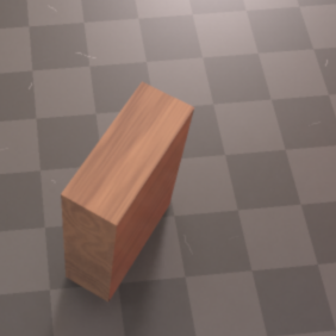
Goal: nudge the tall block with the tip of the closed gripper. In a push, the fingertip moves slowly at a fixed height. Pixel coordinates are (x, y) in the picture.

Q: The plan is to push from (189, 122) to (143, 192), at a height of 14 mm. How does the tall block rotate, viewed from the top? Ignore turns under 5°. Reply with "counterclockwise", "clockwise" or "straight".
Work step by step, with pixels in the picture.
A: In the picture, it goes mostly down.
The center of mass is at (123, 200). Projected to the push's height, it's at (120, 226).
The push's line passes through the center of mass.
Pushing down, through the center of mass, slides it with almost no turn.
Answer: straight
